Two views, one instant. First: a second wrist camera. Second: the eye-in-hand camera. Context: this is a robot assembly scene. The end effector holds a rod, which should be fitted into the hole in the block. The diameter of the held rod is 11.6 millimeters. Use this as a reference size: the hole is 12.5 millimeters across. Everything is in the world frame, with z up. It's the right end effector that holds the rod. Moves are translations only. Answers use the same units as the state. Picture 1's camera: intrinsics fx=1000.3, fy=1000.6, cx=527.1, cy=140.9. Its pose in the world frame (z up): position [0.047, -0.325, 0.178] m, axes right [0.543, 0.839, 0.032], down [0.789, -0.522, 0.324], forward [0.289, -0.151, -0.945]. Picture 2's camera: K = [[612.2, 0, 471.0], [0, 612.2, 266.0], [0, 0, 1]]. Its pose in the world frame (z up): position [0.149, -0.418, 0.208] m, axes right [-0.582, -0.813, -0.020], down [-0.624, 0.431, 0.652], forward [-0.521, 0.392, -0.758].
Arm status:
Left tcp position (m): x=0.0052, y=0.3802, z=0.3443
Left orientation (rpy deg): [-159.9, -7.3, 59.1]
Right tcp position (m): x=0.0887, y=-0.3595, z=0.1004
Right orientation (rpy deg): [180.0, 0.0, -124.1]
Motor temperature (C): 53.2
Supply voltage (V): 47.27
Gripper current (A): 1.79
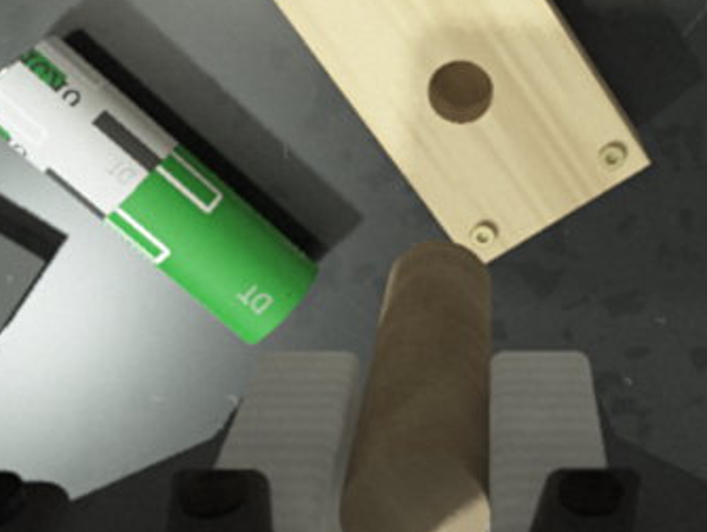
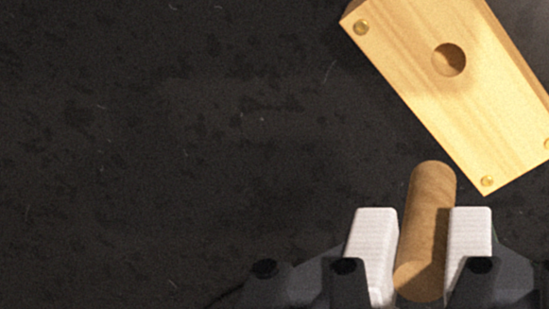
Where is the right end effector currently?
x=0.0887, y=-0.3595, z=0.1004
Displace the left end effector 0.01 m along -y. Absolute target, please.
x=0.0052, y=0.3702, z=0.3443
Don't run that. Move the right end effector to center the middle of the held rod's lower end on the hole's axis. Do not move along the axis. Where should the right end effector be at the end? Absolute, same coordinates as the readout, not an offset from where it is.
x=0.0883, y=-0.3594, z=0.1004
